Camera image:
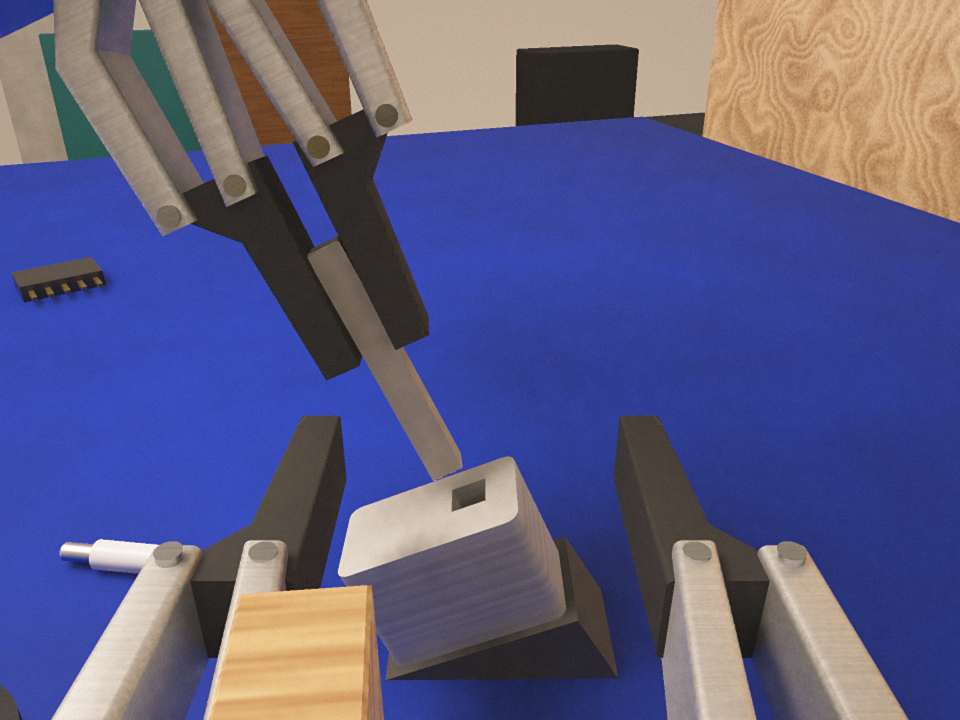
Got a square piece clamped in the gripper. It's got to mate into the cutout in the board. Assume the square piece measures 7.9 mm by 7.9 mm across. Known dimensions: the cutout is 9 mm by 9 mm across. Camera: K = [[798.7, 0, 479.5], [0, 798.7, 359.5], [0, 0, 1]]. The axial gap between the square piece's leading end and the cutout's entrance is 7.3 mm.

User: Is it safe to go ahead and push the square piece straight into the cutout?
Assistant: Not yet. Tilt the square piece's rear end 6 deg to the near side, pivoting on its tip. Roll it 7 deg clockwise, as seen from its rear end. Shift the square piece 1 mm right and 4 mm to the near side. Then slide it straight in.

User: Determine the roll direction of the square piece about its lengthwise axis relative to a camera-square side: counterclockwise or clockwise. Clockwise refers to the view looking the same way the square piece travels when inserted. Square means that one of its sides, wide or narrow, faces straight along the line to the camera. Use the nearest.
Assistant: Clockwise
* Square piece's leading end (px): [447, 468]
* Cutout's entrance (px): [468, 494]
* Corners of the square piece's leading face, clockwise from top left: [434, 467], [460, 455], [461, 468], [435, 480]
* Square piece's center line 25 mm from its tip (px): [400, 383]
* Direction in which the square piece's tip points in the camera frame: [0.43, 0.84, 0.32]
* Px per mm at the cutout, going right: 4.1
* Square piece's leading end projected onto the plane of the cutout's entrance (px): [459, 490]
